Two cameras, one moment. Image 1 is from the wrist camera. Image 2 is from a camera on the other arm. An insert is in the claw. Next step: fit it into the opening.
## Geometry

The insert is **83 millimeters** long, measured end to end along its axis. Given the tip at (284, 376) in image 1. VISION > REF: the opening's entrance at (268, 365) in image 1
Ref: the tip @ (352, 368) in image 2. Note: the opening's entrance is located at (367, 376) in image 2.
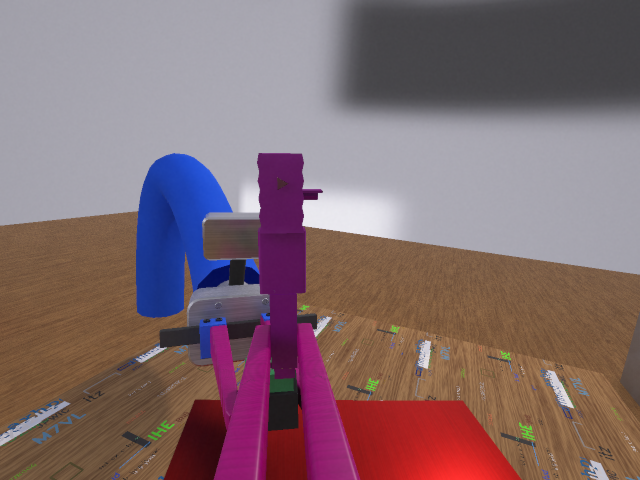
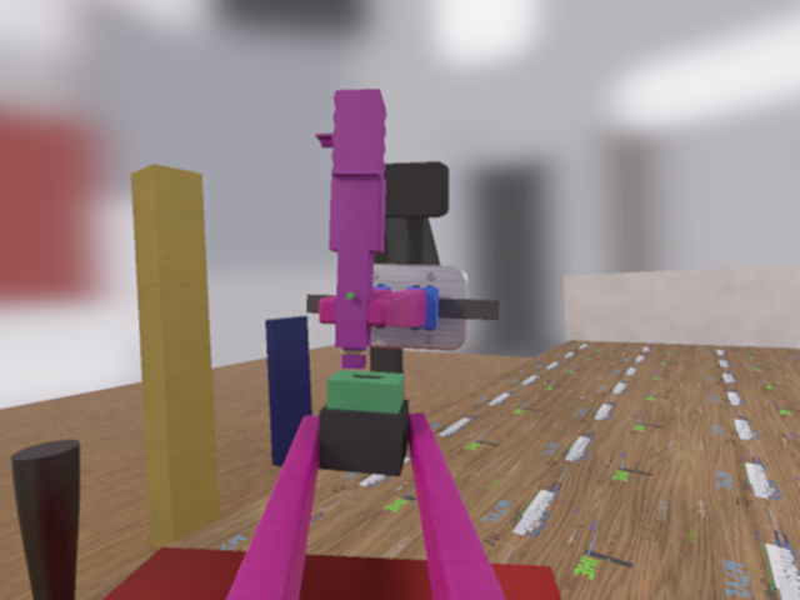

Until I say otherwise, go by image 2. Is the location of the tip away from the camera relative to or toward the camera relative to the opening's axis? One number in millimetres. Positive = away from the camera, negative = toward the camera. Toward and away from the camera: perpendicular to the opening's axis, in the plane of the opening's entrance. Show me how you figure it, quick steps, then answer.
Image 2: tip at (352, 368), opening at (367, 376)
Image 1: tip at (284, 376), opening at (268, 365)
Let g be the gap along the axis, d the offset away from image 2's camera, and s the offset to the right in image 2
s ≈ -4.4 mm
In image 2 it looks 2.4 mm out along the axis: 0.97 g + 0.22 d = 2.4
In image 1 it looks -4.7 mm out along the axis: 0.84 g - 0.53 d - 0.08 s = -4.7
Solving: g = 0.2 mm, d = 9.9 mm
Answer: +9.9
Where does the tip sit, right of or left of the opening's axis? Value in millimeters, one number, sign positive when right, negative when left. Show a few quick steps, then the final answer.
Tip at (352, 368), opening at (367, 376)
Gap along the axis ≈ 0.2 mm
Pushed straight in, it lands at (352, 369)
Its miss has a component of 15.2 px left
Scale that way ≈ 3.43 px/mm
Offset = 15.2 / 3.43 = 4.4 mm
Answer: -4.4
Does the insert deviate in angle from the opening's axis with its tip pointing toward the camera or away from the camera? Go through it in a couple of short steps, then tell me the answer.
If it were straight, the insert would be seen about 78° from end-on
It's seen about 81° from end-on
Its tail end leans 81 - 78 = 3° away from the camera, so its tip points toward the camera
Answer: Toward
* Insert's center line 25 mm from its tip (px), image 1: (283, 316)
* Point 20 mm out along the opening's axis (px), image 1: (266, 319)
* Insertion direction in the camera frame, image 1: [0.01, 0.98, 0.20]
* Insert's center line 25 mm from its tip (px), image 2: (355, 286)
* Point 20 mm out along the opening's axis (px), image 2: (370, 305)
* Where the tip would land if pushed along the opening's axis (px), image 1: (284, 377)
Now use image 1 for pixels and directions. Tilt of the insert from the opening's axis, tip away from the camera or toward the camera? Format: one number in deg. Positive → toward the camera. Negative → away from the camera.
-2
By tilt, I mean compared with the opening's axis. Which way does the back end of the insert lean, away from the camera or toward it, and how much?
Toward the camera, 2 degrees.
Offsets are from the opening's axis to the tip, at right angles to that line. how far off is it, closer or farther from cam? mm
closer, 9.0 mm
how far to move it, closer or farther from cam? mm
farther, 9.0 mm
